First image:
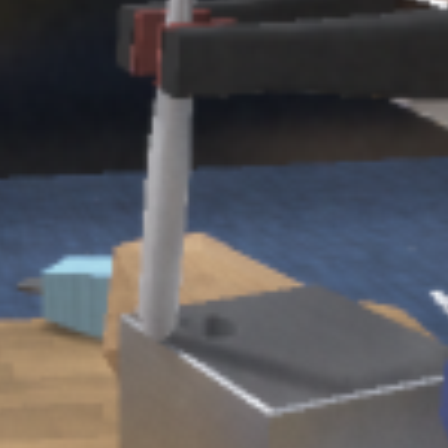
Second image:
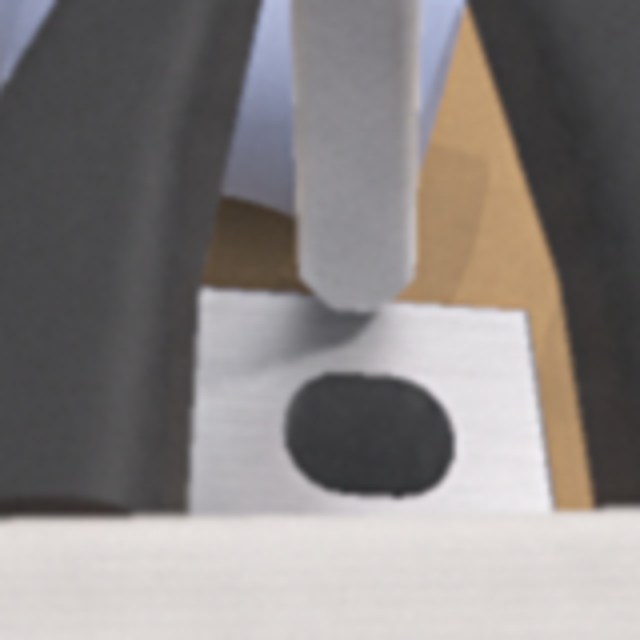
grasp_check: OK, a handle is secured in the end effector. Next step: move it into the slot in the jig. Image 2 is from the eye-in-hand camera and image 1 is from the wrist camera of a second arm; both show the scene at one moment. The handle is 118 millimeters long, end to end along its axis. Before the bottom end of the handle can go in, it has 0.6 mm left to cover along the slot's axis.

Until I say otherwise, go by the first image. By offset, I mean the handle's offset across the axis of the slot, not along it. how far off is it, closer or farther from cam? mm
closer, 7 mm

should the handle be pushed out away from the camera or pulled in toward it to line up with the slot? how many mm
pushed out away from the camera, 7 mm

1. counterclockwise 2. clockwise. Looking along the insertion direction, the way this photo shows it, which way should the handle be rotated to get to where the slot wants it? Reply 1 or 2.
1

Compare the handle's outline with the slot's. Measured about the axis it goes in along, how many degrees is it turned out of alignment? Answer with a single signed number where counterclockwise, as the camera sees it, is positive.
-3 degrees

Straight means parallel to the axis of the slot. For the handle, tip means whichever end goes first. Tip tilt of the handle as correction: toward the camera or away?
As correction, the tip should be tilted 7° toward the camera.

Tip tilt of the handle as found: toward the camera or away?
As found, the tip is tilted 7° away from the camera.

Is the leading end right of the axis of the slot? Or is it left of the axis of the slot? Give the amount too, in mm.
11 mm left

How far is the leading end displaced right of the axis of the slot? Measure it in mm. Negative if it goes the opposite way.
-11

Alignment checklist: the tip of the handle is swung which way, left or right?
left

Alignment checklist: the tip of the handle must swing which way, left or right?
right
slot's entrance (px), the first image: x=209, y=326
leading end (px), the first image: x=155, y=333
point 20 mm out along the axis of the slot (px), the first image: x=211, y=236
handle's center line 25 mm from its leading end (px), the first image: x=164, y=223
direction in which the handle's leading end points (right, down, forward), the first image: [-0.06, 0.91, 0.40]
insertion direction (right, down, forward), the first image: [-0.01, 0.96, 0.28]
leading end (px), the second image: x=356, y=292
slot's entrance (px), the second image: x=369, y=433
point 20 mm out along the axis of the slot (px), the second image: x=405, y=292
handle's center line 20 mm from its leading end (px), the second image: x=356, y=148
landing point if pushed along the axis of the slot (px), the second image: x=356, y=296
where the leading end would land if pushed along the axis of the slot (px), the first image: x=155, y=336

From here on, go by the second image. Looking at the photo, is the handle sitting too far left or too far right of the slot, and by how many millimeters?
Too far left, 4 mm

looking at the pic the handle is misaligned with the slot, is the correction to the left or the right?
to the right

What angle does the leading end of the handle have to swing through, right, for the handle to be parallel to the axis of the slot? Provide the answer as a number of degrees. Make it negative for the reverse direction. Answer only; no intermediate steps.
-8

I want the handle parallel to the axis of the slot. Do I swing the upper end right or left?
right
